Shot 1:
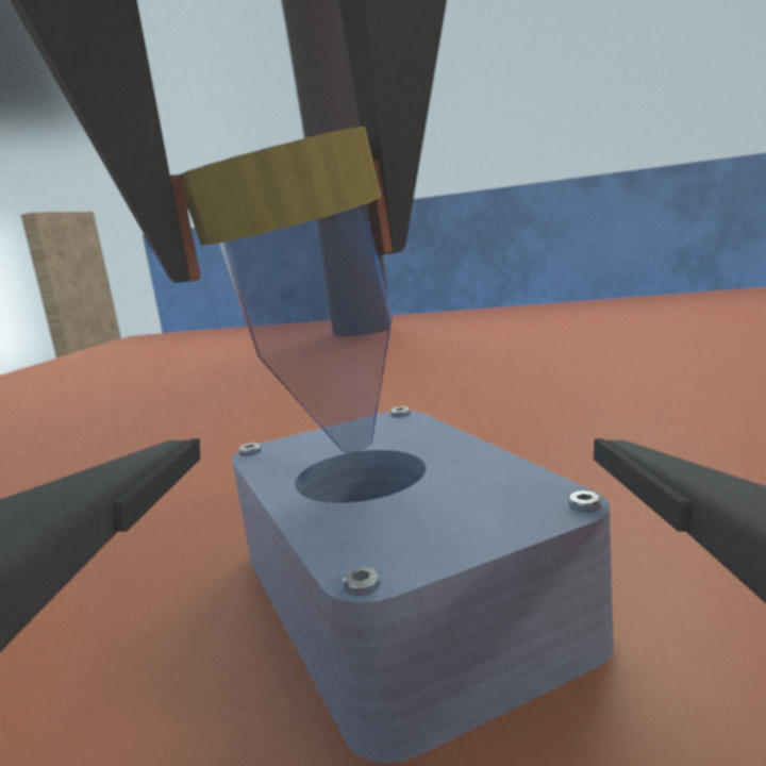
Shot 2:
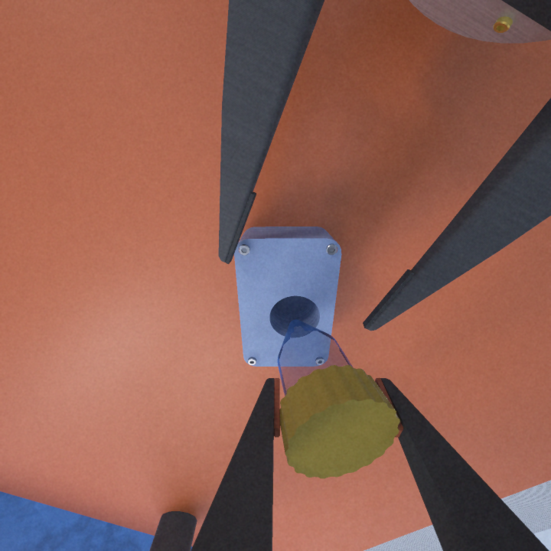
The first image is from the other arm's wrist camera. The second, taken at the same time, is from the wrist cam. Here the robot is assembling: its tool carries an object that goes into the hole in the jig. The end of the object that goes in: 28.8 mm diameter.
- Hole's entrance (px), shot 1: (360, 473)
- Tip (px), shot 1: (356, 445)
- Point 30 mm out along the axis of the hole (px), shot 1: (342, 341)
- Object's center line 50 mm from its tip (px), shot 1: (291, 218)
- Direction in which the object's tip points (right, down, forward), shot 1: [0.24, 0.91, 0.33]
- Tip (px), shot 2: (295, 325)
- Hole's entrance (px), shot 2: (294, 317)
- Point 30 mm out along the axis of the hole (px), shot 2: (299, 355)
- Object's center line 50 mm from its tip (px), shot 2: (328, 405)
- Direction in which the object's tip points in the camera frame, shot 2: [-0.16, -0.38, 0.91]
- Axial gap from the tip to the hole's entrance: 6.8 mm
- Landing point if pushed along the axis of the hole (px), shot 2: (294, 318)
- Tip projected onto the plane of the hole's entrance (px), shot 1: (360, 473)
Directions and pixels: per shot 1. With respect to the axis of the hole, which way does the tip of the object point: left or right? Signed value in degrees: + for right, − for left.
8
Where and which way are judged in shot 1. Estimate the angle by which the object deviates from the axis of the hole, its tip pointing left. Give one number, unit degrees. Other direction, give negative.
-8
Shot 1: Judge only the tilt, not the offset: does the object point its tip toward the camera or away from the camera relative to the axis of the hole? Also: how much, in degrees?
Away, 5°
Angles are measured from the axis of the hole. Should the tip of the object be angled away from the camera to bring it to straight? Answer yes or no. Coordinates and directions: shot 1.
no
